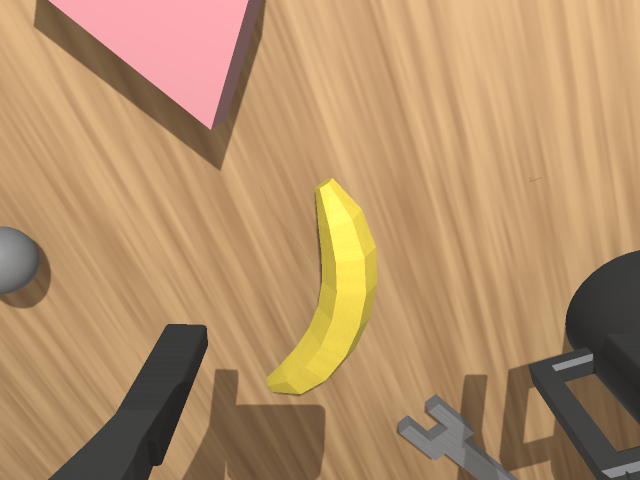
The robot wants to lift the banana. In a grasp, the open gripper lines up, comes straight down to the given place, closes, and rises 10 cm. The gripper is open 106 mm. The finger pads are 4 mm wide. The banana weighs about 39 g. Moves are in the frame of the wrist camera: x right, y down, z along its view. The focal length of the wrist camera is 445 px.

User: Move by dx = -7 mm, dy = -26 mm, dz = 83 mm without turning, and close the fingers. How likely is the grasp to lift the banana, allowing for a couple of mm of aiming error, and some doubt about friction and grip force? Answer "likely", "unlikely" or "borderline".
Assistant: borderline

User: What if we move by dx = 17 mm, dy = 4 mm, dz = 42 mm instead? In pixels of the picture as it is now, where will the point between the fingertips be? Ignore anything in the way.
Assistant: (430, 323)

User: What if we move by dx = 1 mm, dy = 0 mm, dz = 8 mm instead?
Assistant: (402, 333)

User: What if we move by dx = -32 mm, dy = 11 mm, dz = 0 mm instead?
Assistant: (284, 382)

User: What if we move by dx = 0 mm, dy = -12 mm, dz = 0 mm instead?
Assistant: (405, 295)

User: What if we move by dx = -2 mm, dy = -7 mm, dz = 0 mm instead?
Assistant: (399, 313)

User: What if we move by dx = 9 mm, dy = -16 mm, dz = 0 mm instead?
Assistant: (438, 280)

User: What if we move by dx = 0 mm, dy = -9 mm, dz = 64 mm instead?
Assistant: (375, 283)
